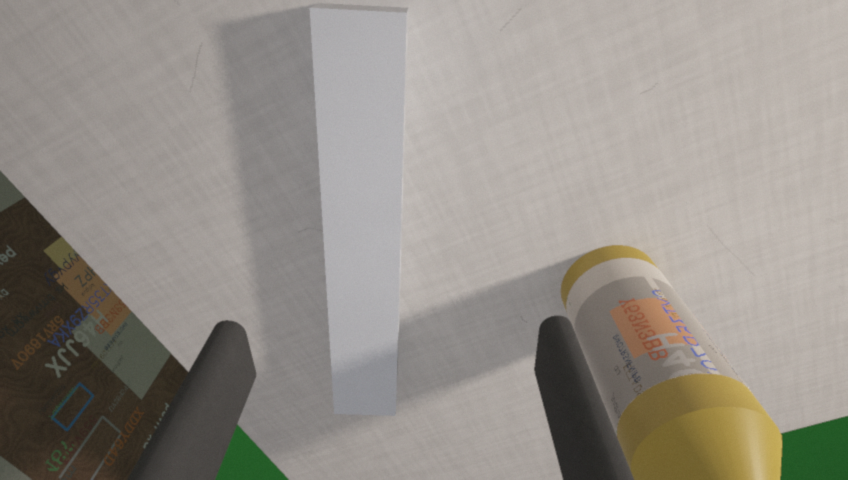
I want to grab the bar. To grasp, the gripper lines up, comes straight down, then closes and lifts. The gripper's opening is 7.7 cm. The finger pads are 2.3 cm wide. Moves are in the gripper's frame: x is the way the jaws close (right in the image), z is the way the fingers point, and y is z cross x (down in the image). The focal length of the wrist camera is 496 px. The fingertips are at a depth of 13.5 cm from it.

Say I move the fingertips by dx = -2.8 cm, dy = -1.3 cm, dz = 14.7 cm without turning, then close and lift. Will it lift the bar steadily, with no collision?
Yes.
